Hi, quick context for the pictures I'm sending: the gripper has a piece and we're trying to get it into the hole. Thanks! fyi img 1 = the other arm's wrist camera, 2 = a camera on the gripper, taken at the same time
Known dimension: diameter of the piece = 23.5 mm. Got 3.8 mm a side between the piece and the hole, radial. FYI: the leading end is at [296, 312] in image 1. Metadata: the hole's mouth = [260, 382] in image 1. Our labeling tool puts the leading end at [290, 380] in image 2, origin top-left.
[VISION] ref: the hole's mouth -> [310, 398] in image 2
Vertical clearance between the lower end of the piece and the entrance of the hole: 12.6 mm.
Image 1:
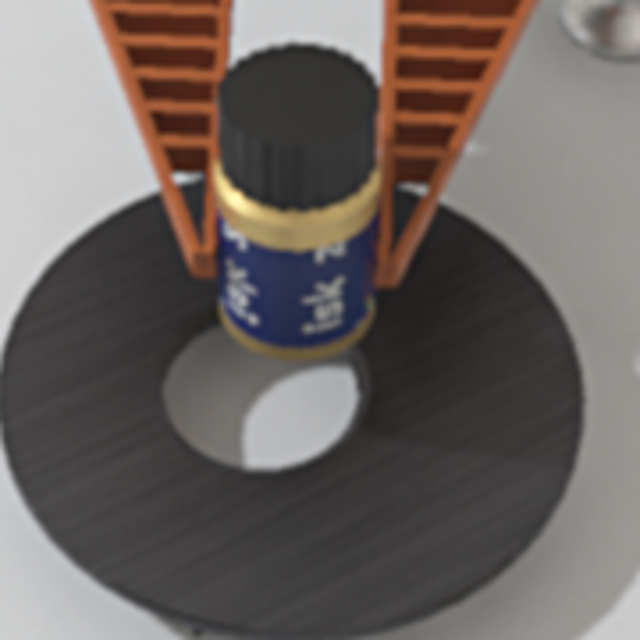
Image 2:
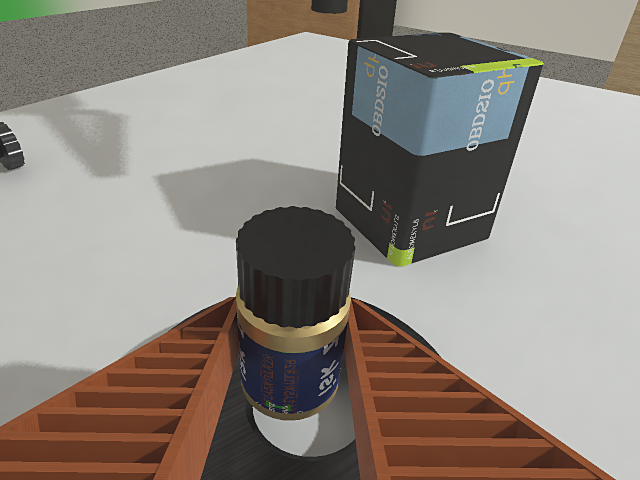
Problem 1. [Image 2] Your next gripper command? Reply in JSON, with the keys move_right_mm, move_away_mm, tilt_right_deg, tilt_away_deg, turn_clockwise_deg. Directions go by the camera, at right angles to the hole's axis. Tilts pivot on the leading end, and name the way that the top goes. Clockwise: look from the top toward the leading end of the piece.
{"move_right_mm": 5.4, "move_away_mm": 4.3, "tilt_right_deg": -1, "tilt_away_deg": 3, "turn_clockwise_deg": 0}
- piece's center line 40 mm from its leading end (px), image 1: [297, 114]
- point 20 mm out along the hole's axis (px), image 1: [260, 301]
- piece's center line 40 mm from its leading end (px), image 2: [295, 255]
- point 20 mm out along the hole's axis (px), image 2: [313, 347]
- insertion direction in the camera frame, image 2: [-0.05, 0.82, 0.58]
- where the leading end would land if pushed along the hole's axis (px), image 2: [289, 411]
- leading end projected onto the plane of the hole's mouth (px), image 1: [295, 363]
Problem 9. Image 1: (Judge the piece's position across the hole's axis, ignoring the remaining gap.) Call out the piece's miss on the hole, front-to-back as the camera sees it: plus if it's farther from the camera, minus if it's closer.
+4.1 mm
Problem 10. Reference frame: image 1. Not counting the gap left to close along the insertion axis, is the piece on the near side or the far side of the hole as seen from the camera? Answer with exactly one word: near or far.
far
